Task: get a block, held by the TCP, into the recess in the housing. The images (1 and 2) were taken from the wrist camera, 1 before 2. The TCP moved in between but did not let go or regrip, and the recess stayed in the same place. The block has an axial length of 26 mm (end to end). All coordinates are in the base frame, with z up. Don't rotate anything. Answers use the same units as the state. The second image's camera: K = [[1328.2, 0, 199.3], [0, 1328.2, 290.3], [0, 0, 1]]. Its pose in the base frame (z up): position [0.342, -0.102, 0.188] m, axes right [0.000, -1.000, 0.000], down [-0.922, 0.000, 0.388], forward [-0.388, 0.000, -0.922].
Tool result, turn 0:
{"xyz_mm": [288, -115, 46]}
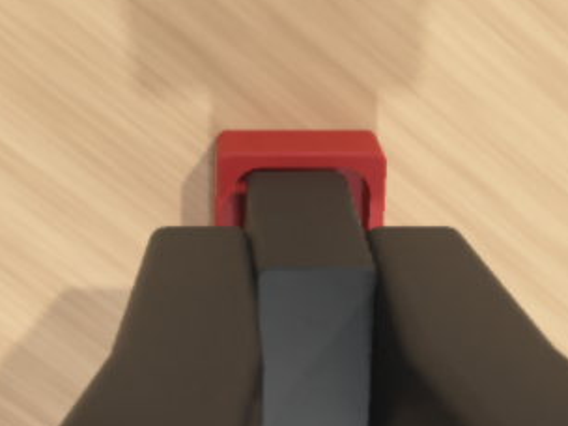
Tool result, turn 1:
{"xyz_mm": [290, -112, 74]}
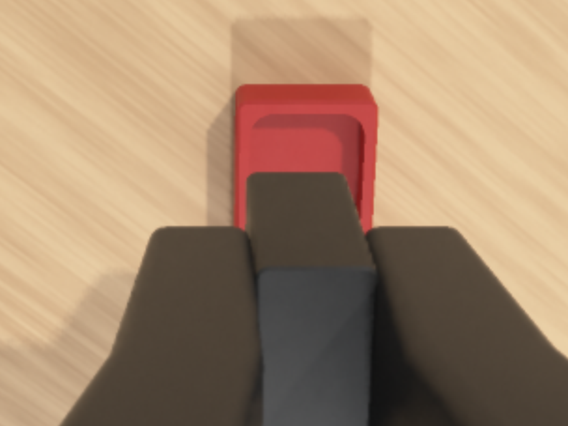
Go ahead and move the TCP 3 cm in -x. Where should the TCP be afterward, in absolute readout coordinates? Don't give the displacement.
[260, -112, 74]
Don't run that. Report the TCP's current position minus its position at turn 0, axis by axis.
[2, 3, 28]
